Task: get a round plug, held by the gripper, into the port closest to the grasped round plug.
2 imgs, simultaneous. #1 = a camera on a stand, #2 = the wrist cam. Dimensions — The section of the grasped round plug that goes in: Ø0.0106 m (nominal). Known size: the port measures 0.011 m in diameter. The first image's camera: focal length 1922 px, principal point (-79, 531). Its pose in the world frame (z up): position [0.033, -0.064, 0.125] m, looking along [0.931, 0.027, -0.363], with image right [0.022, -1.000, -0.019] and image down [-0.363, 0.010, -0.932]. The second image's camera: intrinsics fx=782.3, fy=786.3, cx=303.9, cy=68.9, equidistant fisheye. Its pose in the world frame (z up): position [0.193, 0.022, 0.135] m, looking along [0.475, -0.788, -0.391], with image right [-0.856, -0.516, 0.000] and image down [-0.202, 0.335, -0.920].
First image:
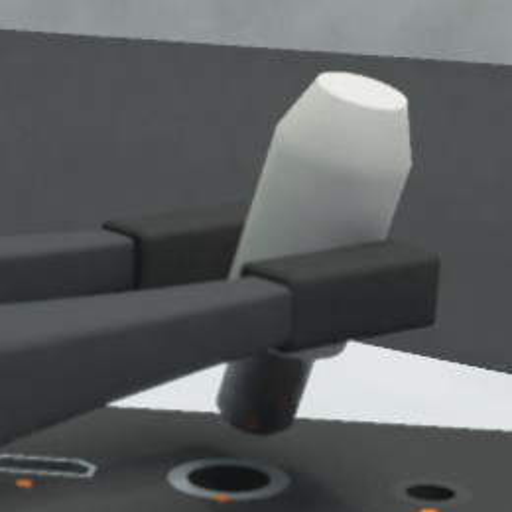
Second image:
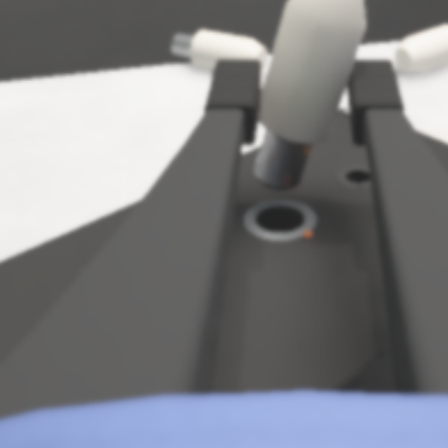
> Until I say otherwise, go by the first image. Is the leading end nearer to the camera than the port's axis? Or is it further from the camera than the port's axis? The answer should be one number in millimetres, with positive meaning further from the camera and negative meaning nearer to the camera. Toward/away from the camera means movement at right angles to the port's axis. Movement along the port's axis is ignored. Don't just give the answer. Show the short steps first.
The first image: leading end at (250, 420), port at (228, 478)
The second image: leading end at (275, 182), port at (280, 219)
Let g be the gap along the axis, d the offset away from the first image's camera, and s the offset to the right in the first image
s ≈ 2.6 mm
In the first image it looks 7.7 mm out along the axis: 0.94 g + 0.34 d = 7.7
In the second image it looks -1.0 mm across the axis (right is positive): -0.75 d + 0.66 s = -1.0
Solving: g = 6.9 mm, d = 3.6 mm
=> +3.6

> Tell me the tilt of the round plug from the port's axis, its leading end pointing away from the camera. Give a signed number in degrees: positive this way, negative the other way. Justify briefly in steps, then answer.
If it were straight, the round plug would be seen about 72° from end-on
It's seen about 63° from end-on
Its top leans 72 - 63 = 9° nearer to the camera, so its leading end points further from the camera
=> +9
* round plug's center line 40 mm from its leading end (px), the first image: (346, 136)
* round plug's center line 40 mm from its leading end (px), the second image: (328, 9)
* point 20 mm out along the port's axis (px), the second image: (278, 138)
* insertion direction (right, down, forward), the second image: [0.00, 0.92, 0.39]
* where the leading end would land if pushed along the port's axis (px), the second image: (275, 208)
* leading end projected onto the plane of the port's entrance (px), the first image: (248, 470)
